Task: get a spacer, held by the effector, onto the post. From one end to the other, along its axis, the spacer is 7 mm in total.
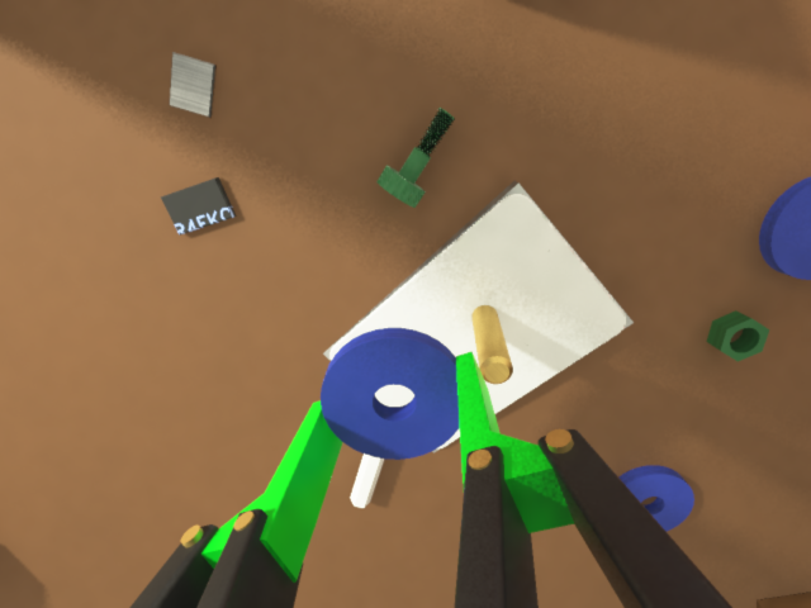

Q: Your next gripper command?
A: Swing the spacer's tail end 5 degrees left, pivoting on its leading end. Shift the spacer 34.5 mm right and 5.0 mm to the far side. Then push it straight on.
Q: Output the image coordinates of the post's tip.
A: (496, 372)
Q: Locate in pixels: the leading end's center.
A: (394, 389)
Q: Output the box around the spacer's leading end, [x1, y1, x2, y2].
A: [324, 327, 464, 443]
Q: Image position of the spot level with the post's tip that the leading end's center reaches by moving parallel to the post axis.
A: (400, 361)
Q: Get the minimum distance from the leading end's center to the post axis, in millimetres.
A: 34.8
